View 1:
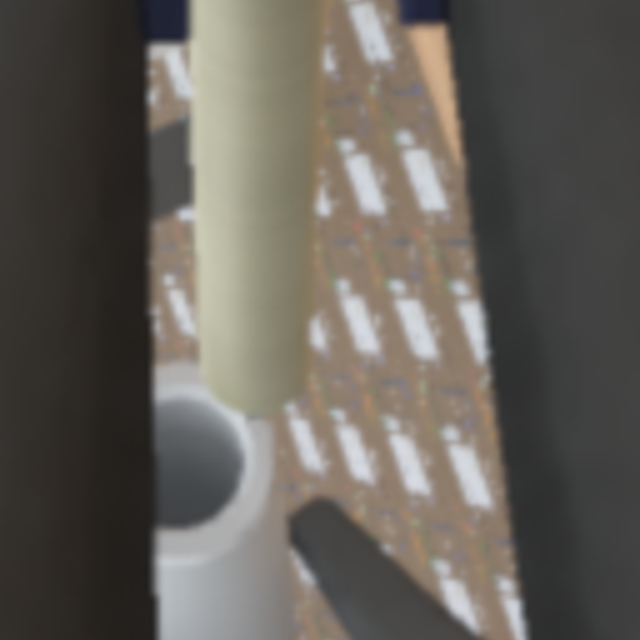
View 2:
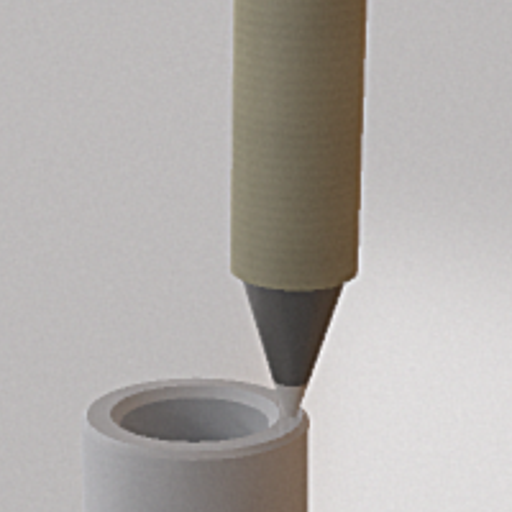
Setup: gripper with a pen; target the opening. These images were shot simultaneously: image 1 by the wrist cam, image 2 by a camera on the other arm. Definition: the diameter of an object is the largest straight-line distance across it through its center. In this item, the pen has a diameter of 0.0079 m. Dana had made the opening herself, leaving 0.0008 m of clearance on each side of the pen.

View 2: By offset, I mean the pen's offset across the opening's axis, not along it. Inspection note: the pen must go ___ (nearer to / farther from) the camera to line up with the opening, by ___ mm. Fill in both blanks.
Farther from, 1 mm
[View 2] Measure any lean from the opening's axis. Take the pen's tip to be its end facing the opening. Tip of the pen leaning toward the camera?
No
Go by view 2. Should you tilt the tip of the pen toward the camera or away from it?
toward
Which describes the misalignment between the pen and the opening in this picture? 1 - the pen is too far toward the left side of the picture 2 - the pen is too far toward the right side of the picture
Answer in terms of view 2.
2
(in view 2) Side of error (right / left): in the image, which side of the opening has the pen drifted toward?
Right
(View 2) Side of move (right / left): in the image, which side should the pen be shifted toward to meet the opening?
Left
